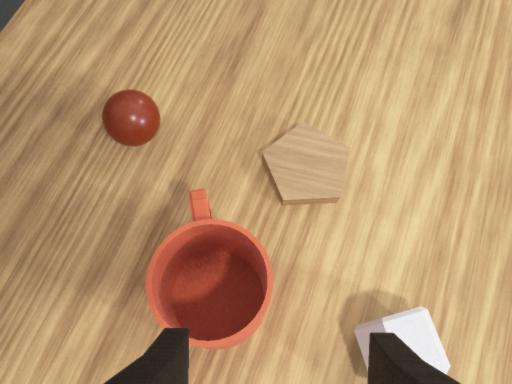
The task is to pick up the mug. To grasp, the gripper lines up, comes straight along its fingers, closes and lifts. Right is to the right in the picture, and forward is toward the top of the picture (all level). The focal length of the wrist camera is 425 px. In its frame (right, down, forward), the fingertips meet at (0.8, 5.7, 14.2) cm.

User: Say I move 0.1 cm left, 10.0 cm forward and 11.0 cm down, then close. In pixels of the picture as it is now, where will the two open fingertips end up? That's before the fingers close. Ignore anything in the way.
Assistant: (217, 197) and (308, 199)

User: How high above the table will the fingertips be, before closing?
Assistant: 8.4 cm

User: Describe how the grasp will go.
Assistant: The fingers miss it, and close on air.

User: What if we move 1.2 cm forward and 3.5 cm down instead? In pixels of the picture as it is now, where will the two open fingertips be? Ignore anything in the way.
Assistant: (201, 330) and (344, 333)

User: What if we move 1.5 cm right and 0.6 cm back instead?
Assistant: (232, 379) and (414, 383)
